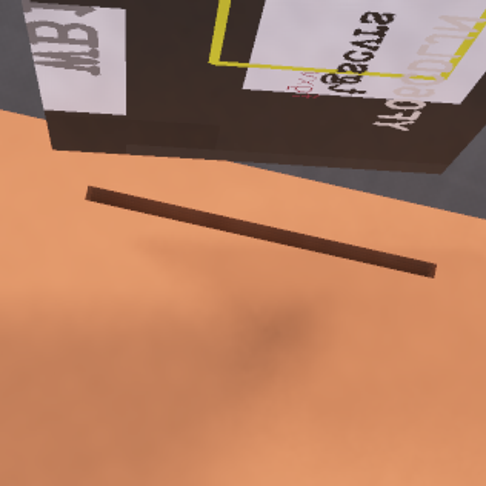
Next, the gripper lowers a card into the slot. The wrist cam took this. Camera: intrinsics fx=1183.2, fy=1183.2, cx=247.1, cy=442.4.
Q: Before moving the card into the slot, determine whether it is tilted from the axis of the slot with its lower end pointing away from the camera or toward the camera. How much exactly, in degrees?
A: 0°
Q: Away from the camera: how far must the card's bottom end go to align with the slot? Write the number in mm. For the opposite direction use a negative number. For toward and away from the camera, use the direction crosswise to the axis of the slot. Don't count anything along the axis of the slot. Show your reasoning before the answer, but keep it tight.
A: Lower end at [249, 159], slot at [261, 232]
Gap along the axis ≈ 20.3 mm
Pushed straight in, it lands at [244, 201]
Its miss has a component of 27.8 px away from the camera
Scale that way ≈ 6.32 px/mm
Offset = 27.8 / 6.32 = 4.4 mm
Final answer: -4.4
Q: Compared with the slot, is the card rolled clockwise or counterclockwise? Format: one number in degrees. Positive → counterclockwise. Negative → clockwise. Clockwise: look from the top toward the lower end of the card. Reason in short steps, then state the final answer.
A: Across its lower end, its midline runs from [62, 147] to [431, 171]
Matched to the slot, that would run from [67, 114] to [427, 203]
So it's rolled about 11° counterclockwise
Final answer: 11
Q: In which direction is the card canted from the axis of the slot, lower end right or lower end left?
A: left
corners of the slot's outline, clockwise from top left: [88, 185], [436, 264], [433, 278], [85, 199]
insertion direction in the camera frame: [-0.04, 0.08, 1.00]
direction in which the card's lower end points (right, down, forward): [-0.10, 0.07, 0.99]
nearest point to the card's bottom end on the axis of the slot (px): [268, 194]
